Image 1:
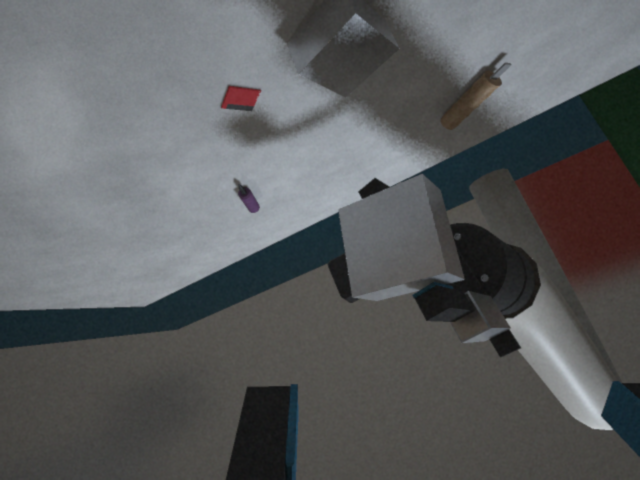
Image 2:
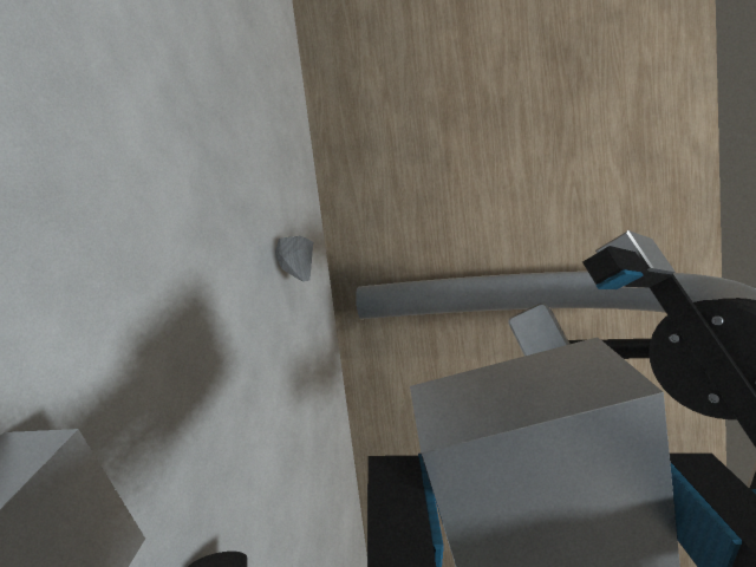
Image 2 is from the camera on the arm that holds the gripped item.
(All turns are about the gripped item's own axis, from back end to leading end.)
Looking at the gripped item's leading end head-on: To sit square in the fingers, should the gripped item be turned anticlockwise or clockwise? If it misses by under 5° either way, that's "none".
anticlockwise
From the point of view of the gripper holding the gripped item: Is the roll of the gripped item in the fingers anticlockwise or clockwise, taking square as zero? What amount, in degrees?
anticlockwise, 16.6°
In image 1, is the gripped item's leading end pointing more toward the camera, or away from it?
toward
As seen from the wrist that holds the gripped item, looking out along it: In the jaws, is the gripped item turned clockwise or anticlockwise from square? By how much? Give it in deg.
anticlockwise, 16.6°
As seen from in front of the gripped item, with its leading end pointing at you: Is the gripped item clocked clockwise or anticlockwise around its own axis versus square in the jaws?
clockwise
